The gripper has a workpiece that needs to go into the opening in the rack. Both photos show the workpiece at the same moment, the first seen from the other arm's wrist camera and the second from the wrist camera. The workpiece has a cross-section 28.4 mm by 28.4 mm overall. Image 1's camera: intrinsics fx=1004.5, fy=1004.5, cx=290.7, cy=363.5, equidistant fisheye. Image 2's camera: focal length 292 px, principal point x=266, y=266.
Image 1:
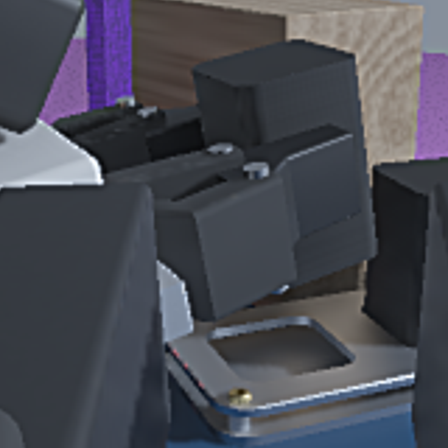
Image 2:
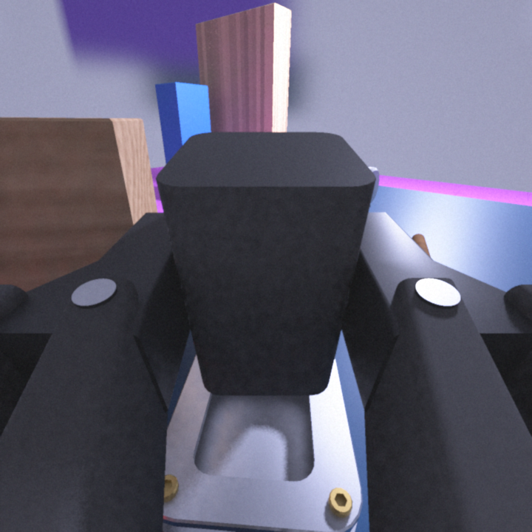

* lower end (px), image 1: x=299, y=253
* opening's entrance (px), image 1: x=279, y=346
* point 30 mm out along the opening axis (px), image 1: x=281, y=229
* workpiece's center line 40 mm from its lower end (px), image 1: x=275, y=87
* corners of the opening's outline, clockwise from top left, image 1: x=199, y=332, x=308, y=313, x=363, y=362, x=245, y=385
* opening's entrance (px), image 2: x=257, y=419
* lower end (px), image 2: x=266, y=341
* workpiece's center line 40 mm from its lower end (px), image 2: x=266, y=189
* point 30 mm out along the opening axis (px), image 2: x=256, y=333
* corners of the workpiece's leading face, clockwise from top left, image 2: x=217, y=302, x=314, y=302, x=332, y=395, x=199, y=395
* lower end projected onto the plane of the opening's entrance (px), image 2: x=265, y=407
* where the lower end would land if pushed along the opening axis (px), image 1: x=297, y=347
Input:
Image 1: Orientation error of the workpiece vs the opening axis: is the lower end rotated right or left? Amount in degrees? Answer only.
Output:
right, 9.0 degrees
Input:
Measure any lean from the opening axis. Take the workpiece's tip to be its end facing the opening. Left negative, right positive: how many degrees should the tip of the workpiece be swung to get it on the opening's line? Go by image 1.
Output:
-9.0°
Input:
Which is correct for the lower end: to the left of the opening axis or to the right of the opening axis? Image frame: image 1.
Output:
right
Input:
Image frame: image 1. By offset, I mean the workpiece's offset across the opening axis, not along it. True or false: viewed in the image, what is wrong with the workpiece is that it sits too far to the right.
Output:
True
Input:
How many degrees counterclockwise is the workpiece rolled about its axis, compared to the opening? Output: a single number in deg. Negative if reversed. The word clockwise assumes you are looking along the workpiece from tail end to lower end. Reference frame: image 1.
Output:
3.8
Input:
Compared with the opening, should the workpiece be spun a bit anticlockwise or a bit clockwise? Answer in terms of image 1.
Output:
clockwise
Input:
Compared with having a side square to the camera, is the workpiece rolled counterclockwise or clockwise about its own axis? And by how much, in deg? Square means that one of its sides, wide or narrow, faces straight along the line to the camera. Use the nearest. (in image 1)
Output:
counterclockwise, 26.0 degrees
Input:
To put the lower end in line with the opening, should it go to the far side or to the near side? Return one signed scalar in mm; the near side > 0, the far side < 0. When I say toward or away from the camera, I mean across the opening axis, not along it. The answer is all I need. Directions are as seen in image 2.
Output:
3.7
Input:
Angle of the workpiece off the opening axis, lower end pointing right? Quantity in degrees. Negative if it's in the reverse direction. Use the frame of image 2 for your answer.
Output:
0.6
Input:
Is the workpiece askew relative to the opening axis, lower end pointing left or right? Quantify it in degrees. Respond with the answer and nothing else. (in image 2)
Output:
right, 0.6 degrees
